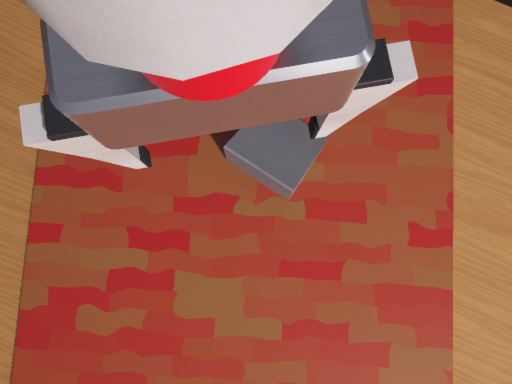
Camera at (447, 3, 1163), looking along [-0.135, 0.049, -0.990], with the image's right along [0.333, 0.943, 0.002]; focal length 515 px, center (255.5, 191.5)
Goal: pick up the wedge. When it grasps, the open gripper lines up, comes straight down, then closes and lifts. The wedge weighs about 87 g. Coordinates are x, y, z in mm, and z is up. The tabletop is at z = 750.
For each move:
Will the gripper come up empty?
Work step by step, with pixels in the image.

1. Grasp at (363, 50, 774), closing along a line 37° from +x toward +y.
Open fingertips: (227, 111) and (325, 175)
Their height above the table: 24 mm
Way in: clear.
The fingers overlap it by 7 mm from their tips.
Width at the pads: 59 mm
Once gripped, the pads press on it head-on.
Weight: about 87 g
Center of mass: (272, 154), 7 mm horizontally from the middle of where it's gripped
The pads can hold that.
Answer: No
